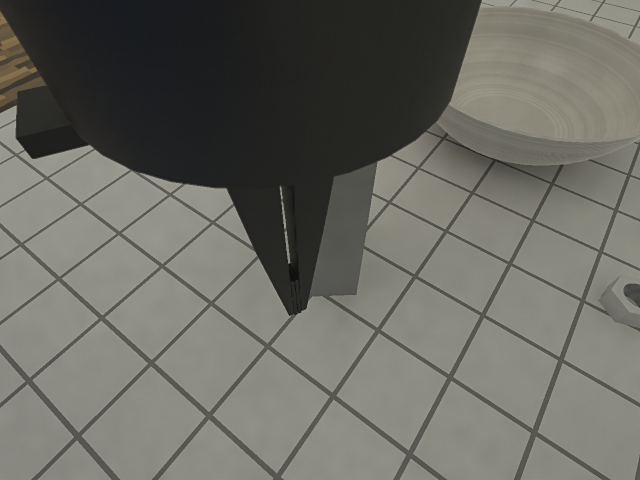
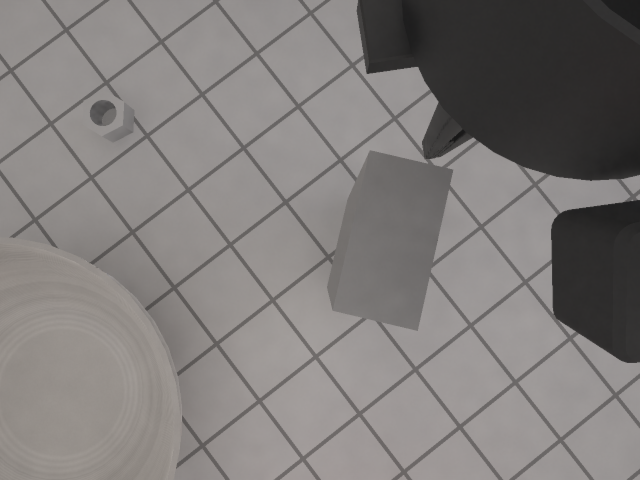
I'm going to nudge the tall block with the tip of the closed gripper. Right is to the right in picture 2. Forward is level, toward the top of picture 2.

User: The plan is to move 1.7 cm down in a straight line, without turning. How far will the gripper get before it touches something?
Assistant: All the way
